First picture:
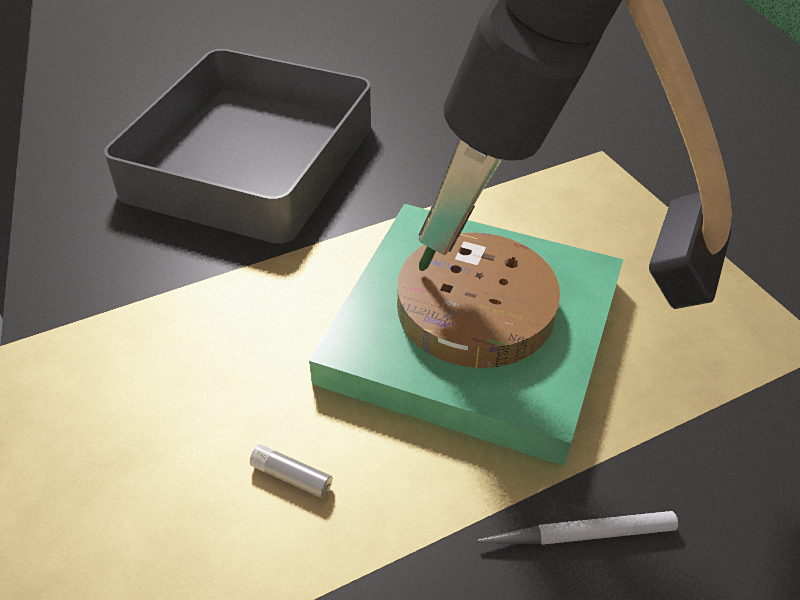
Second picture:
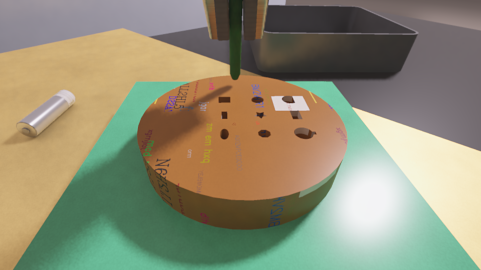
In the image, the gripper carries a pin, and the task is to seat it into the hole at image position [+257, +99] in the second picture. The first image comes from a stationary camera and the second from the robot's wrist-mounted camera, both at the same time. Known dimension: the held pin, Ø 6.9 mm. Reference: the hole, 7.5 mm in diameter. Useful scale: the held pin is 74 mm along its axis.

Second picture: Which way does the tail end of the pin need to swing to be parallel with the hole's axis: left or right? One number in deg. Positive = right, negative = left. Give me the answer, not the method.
-1
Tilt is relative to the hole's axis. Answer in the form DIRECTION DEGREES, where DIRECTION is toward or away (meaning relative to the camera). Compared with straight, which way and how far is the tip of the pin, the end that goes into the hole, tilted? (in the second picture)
away 17
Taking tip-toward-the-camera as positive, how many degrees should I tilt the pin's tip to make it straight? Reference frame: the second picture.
17 degrees
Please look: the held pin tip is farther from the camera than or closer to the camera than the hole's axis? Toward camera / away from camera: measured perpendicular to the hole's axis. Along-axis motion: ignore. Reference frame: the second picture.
Farther
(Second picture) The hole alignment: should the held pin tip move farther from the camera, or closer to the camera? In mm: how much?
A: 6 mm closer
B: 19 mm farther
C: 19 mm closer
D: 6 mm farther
C
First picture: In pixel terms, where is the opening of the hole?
(456, 269)
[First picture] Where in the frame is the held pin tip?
(421, 268)
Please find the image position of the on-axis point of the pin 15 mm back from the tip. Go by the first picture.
(428, 254)
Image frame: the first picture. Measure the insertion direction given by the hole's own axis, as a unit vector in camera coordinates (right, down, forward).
[-0.01, 0.70, 0.72]
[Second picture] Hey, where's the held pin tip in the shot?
(235, 78)
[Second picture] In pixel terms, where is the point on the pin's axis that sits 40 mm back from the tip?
(235, 19)
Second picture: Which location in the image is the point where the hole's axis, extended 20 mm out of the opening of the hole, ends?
(259, 68)
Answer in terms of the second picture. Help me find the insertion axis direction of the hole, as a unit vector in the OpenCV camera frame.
[-0.03, 0.78, 0.62]
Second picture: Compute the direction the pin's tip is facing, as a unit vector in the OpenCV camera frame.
[-0.03, 0.57, 0.82]
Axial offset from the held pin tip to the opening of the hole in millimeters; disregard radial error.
5 mm
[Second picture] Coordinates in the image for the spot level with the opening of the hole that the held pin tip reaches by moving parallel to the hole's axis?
(234, 84)
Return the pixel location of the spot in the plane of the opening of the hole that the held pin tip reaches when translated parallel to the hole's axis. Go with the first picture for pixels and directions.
(421, 273)
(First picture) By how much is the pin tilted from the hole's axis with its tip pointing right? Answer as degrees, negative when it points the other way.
-16
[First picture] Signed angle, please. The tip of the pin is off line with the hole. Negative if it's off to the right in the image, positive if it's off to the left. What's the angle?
16°
